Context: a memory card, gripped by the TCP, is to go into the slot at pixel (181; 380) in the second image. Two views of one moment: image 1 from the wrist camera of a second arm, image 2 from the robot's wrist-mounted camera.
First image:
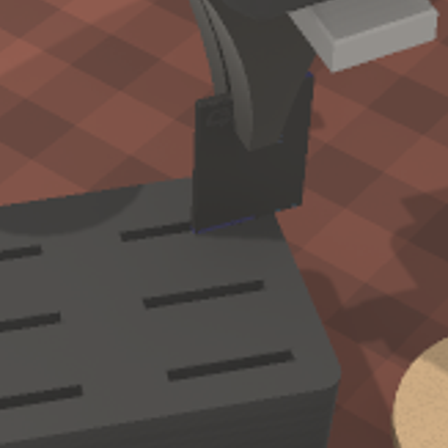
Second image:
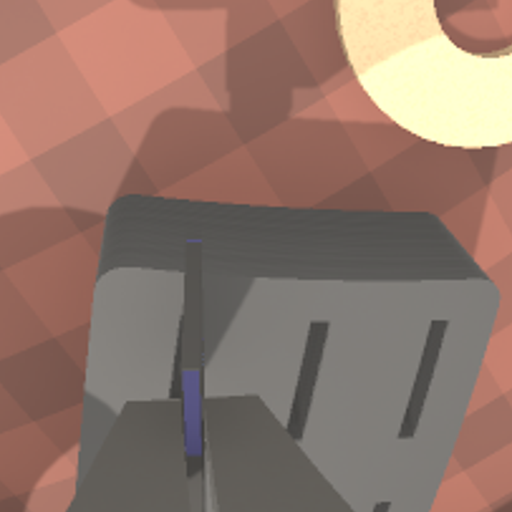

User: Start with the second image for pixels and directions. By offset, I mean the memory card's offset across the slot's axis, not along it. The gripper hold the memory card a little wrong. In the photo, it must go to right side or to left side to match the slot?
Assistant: Left side
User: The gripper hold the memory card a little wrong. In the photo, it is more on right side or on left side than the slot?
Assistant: Right side
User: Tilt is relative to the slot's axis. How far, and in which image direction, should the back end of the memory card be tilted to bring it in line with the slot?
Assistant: 3° to the right
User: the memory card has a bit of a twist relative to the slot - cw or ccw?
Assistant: ccw
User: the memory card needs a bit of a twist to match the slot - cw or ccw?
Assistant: cw
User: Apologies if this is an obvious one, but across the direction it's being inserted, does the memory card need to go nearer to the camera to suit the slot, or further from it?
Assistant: further
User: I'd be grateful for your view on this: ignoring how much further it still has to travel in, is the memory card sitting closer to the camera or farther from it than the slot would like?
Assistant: closer
